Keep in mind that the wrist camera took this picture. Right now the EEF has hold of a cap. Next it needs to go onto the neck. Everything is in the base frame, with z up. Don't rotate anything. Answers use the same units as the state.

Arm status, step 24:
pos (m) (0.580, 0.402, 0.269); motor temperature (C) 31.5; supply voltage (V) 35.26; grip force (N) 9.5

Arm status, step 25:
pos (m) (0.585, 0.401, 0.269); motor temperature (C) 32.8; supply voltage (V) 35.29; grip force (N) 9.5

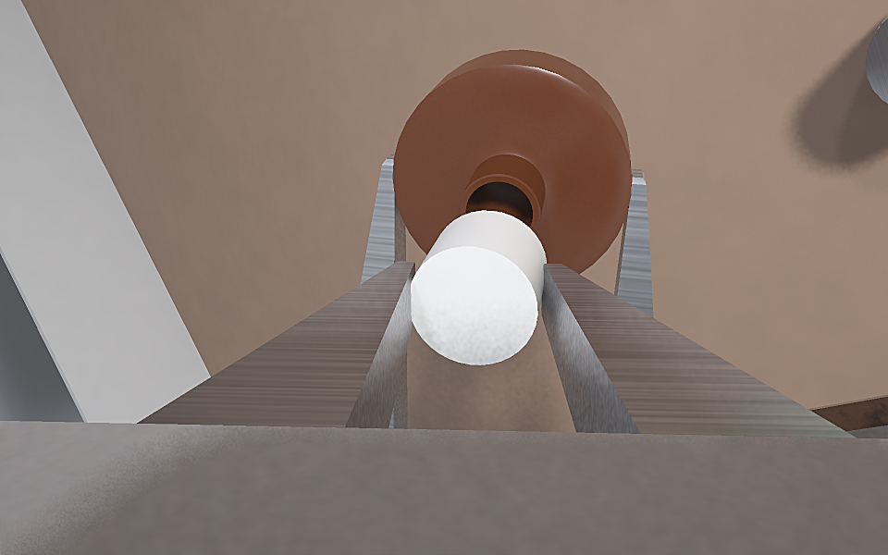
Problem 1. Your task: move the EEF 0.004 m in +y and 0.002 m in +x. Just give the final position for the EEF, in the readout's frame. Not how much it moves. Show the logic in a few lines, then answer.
Now at (0.585, 0.401, 0.269)
Move by (0.002, 0.004, 0.000)
x: 0.585 + 0.002 = 0.587
y: 0.401 + 0.004 = 0.405
z: 0.269 + 0.000 = 0.269
Answer: (0.587, 0.405, 0.269)

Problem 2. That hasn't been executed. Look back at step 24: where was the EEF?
(0.580, 0.402, 0.269)

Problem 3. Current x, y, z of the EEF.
(0.585, 0.401, 0.269)
